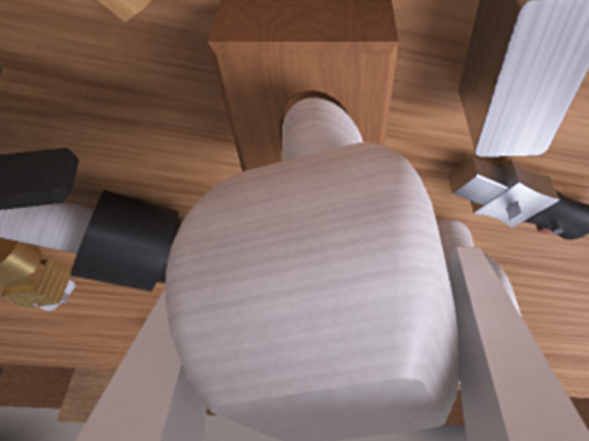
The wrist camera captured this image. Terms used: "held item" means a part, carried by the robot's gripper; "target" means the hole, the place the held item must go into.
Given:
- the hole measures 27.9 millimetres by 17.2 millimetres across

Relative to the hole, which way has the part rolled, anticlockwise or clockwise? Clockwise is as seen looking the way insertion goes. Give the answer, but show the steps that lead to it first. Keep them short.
Across its tip, its midline runs from (291, 149) to (358, 132)
Matched to the hole, that would run from (289, 142) to (359, 139)
So it's rolled about 17° anticlockwise
Answer: Anticlockwise
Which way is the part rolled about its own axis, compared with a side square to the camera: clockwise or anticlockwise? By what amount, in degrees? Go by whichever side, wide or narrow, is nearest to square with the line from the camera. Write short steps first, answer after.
Across its tip, its midline runs from (291, 149) to (358, 132)
Square to the camera, that would run from (289, 143) to (359, 138)
So it's rolled about 15° anticlockwise
Answer: Anticlockwise, 15°
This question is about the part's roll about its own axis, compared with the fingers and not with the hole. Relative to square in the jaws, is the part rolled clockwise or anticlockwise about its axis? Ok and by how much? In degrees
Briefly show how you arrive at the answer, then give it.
Across its tip, its midline runs from (291, 149) to (358, 132)
Square in the fingers, that would run from (289, 142) to (359, 139)
So it's rolled about 17° anticlockwise
Answer: Anticlockwise, 17°
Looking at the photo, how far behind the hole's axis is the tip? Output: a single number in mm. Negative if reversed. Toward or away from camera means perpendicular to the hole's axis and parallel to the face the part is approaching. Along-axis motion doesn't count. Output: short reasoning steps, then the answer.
Tip at (324, 141), hole at (314, 135)
Gap along the axis ≈ 9.2 mm
Pushed straight in, it lands at (324, 112)
Its miss has a component of 23.9 px toward the viewer
Scale that way ≈ 2.9 px/mm
Offset = 23.9 / 2.9 = 8.2 mm
Answer: -8.2
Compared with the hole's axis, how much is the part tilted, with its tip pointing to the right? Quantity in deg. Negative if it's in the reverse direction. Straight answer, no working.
-4
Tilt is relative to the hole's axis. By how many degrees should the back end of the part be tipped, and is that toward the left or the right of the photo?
4°, toward the left.
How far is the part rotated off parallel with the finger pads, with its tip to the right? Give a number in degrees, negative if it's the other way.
-4
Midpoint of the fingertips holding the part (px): (334, 257)
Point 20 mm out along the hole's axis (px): (311, 202)
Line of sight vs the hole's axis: 47°
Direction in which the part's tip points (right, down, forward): [-0.06, -0.74, 0.67]
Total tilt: 4°
